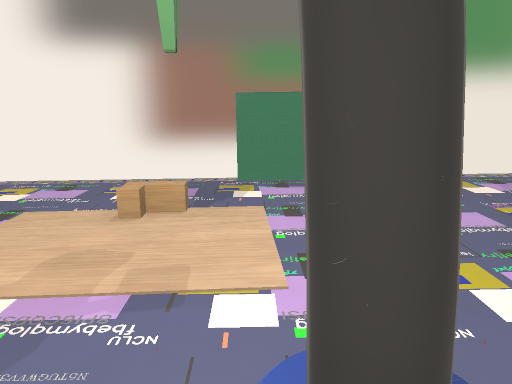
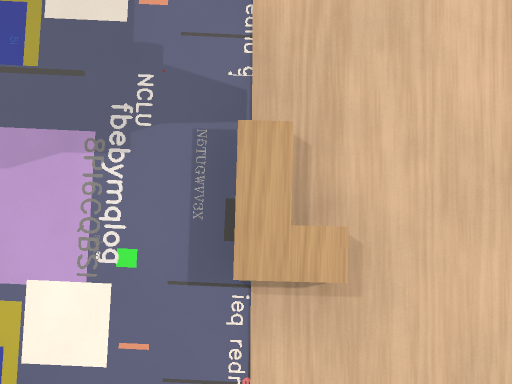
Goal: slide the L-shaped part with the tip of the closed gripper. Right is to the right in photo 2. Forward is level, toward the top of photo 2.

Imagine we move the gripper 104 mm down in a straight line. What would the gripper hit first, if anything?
Nothing
